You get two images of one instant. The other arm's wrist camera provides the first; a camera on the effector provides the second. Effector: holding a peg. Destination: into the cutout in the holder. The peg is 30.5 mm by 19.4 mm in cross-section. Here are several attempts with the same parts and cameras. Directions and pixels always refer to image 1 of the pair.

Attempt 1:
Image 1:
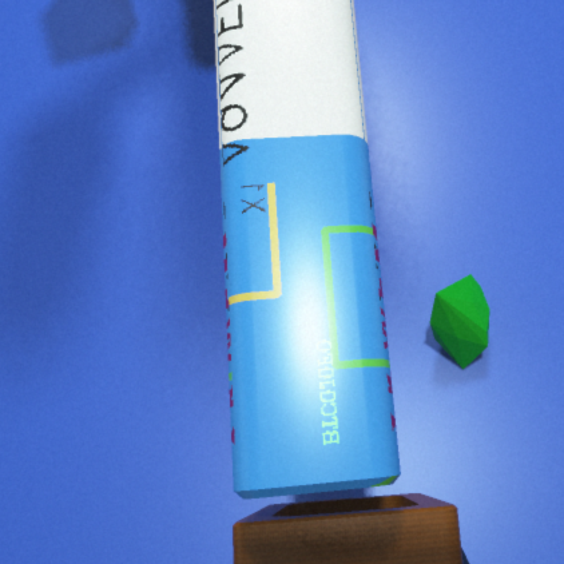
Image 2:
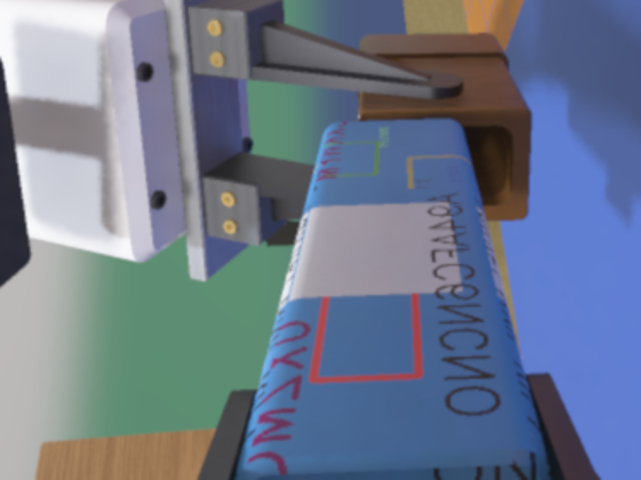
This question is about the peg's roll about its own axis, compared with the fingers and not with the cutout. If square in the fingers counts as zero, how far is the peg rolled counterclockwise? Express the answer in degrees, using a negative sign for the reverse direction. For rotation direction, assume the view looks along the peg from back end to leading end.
0
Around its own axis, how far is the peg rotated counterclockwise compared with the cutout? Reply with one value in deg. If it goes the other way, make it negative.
+1
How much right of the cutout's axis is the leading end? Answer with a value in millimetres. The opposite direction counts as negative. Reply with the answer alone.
-3.4
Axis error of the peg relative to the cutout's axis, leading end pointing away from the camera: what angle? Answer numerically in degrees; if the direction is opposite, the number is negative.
+1
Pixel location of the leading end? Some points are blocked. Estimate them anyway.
(320,486)
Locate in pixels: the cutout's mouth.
(345,504)
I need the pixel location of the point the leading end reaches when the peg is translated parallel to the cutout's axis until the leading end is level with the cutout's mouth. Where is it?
(321,511)
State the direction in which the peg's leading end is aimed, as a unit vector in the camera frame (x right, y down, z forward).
[0.09, 0.97, -0.22]
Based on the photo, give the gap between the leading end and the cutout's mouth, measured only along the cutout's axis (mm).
3.2

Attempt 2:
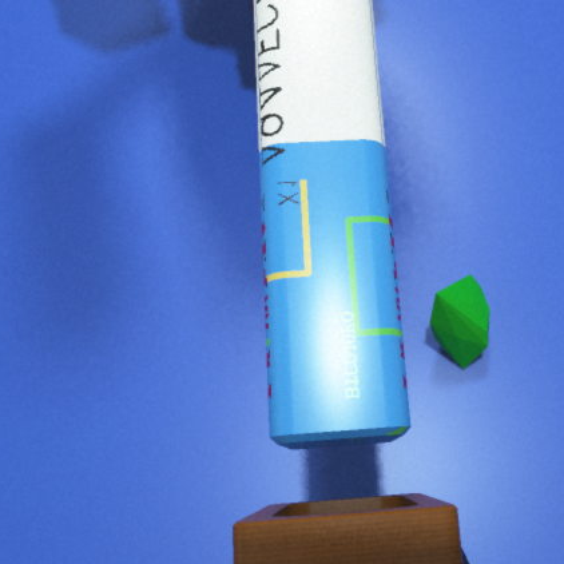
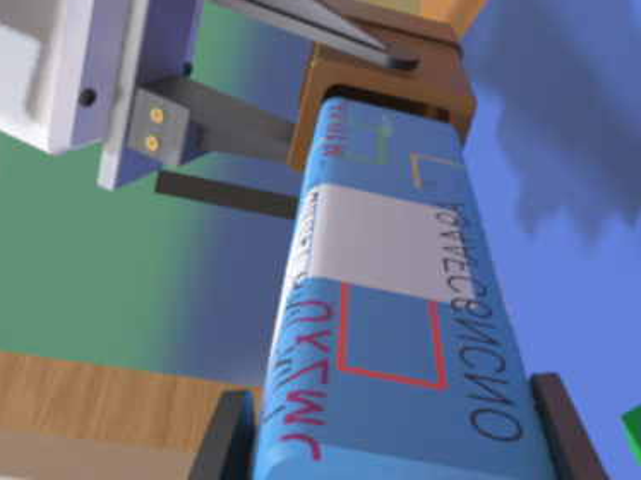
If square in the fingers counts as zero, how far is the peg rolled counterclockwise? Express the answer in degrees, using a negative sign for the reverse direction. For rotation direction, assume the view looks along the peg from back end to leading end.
-17
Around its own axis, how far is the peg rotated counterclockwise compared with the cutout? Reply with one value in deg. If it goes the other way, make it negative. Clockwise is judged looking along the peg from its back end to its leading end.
0
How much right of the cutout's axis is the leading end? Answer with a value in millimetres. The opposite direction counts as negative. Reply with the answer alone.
-0.1
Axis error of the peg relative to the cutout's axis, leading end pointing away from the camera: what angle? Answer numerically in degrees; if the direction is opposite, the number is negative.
0
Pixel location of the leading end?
(341,442)
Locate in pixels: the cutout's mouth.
(345,504)
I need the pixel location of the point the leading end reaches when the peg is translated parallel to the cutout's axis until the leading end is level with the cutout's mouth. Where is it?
(345,504)
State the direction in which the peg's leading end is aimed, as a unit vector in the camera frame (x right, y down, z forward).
[0.08, 0.97, -0.23]
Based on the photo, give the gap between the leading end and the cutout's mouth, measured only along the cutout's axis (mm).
9.2

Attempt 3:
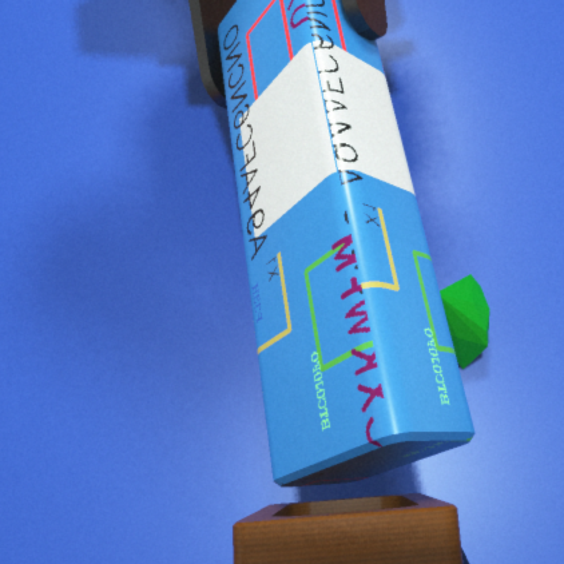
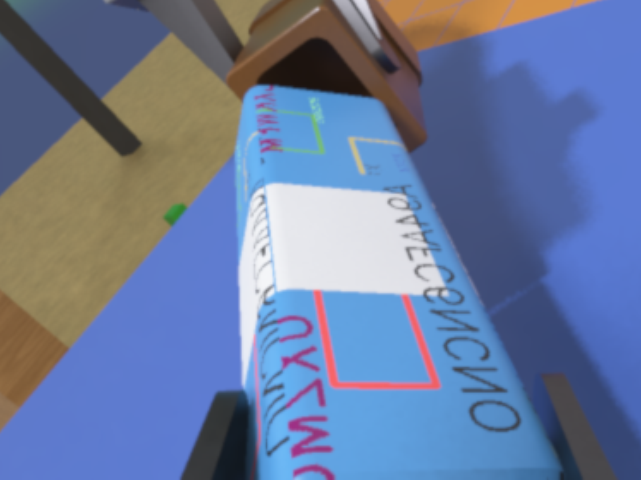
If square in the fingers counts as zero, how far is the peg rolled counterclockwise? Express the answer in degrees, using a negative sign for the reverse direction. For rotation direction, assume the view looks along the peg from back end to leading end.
-14
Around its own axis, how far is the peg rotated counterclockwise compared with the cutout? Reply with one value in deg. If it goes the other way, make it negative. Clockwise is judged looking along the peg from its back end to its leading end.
+41
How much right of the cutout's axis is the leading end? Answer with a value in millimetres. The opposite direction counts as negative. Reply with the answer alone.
+4.5
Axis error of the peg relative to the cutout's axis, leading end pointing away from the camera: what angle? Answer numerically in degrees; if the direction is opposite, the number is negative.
-9
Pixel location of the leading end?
(372,465)
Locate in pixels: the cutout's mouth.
(345,504)
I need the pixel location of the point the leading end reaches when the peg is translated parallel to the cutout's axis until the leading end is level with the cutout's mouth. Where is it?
(375,502)
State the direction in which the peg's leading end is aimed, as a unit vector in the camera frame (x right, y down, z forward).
[0.19, 0.91, -0.37]
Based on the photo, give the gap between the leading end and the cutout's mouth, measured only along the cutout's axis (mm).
5.6

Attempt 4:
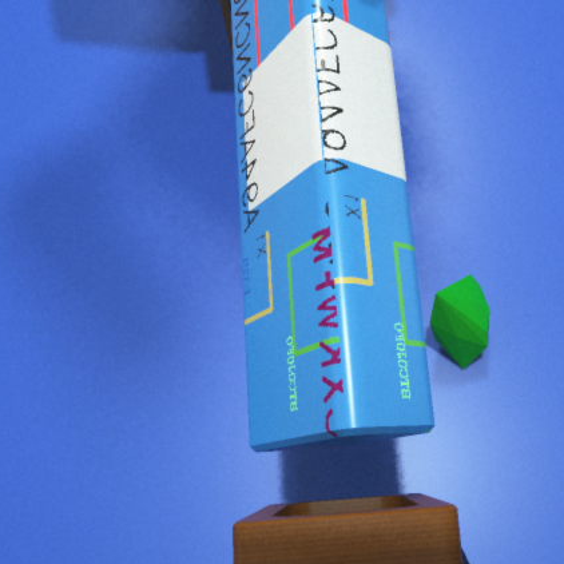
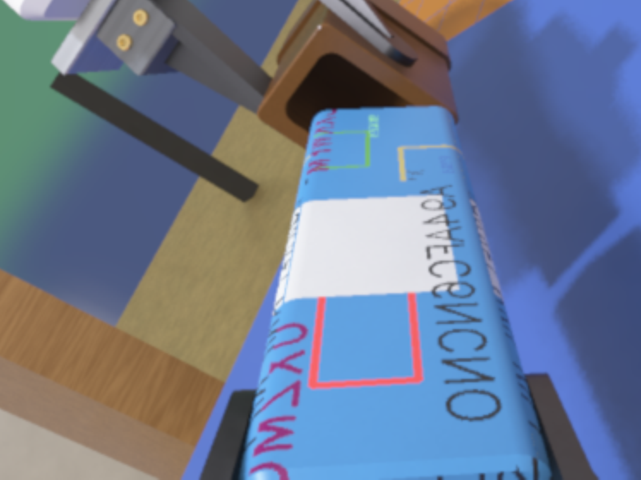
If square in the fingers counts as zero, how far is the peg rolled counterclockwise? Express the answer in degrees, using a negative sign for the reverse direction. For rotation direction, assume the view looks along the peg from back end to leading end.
0
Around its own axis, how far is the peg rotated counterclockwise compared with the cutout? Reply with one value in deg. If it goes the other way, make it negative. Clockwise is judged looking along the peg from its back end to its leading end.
+38
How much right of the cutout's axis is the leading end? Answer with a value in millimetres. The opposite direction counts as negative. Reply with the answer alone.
-0.5
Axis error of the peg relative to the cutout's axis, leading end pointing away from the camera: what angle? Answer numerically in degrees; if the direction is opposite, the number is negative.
-1
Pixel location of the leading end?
(338,442)
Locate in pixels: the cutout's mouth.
(345,504)
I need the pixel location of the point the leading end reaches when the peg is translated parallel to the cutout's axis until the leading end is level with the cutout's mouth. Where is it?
(342,502)
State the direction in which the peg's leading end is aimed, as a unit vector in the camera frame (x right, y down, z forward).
[0.09, 0.97, -0.24]
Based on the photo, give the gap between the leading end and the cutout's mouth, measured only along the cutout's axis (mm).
9.6

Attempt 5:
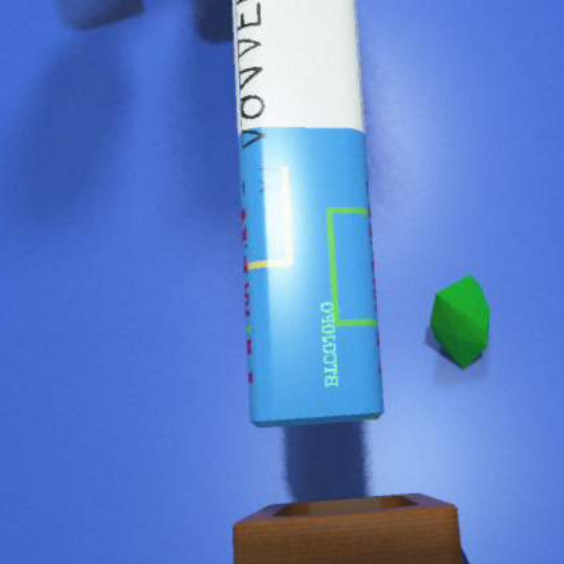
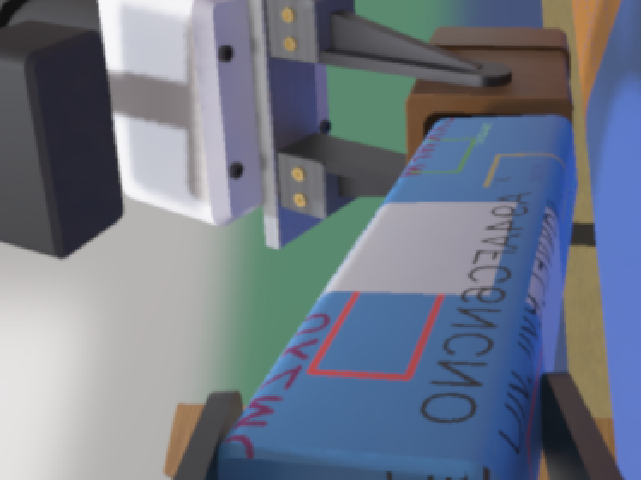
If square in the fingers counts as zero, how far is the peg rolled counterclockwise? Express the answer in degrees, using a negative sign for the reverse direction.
+6
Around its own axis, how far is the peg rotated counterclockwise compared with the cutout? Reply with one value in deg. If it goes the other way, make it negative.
+6
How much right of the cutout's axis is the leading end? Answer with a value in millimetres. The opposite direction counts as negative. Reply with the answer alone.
-4.3
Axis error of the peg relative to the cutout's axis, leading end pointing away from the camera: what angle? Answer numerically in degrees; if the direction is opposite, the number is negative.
+6
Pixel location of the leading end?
(313,420)
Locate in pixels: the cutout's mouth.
(345,504)
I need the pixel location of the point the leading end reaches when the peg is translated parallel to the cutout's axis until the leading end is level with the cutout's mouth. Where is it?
(317,505)
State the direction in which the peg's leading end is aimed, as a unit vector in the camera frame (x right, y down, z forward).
[0.07, 0.99, -0.12]
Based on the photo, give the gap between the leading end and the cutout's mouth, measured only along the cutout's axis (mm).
13.3
